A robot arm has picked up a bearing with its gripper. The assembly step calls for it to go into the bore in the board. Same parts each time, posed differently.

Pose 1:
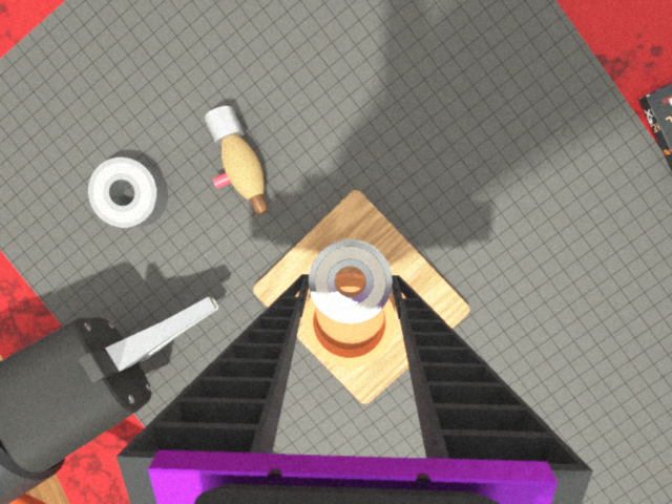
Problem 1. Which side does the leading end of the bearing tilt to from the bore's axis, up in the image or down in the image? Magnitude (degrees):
0°
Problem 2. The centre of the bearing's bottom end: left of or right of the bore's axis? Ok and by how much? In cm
right, 0.1 cm
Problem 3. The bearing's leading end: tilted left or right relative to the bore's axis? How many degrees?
right, 1°
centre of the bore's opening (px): (349, 322)

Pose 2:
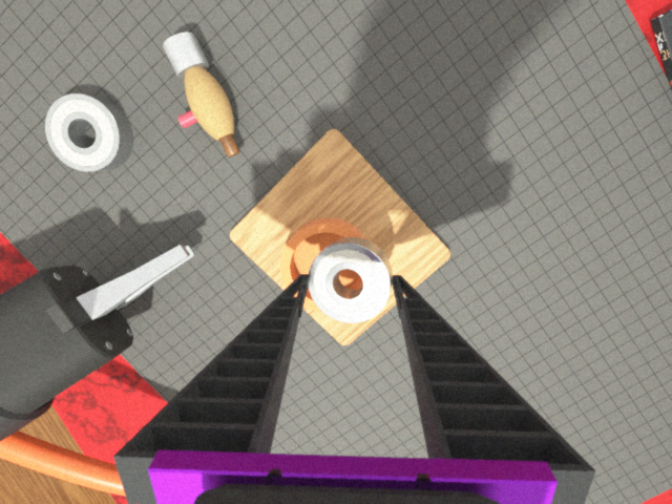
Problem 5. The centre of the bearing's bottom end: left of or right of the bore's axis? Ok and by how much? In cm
right, 1.6 cm
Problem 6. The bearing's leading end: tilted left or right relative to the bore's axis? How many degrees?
right, 11°
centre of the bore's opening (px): (326, 268)

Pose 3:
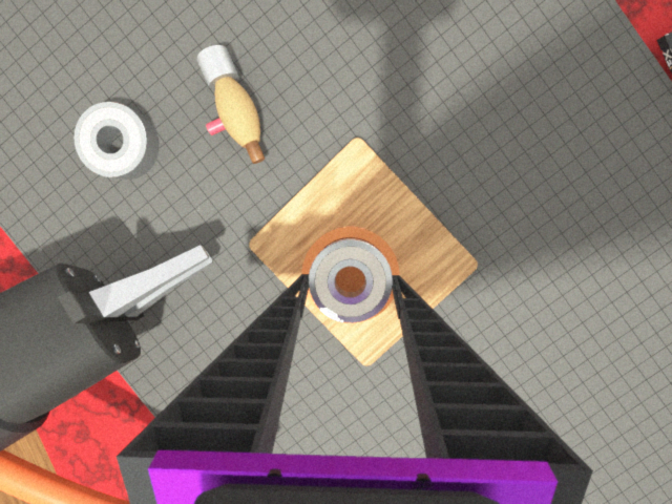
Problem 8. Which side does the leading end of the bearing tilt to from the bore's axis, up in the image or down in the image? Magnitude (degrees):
0°
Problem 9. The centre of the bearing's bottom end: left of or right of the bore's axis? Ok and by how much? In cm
0.0 cm
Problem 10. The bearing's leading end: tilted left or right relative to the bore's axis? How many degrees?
0°
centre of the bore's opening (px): (350, 275)
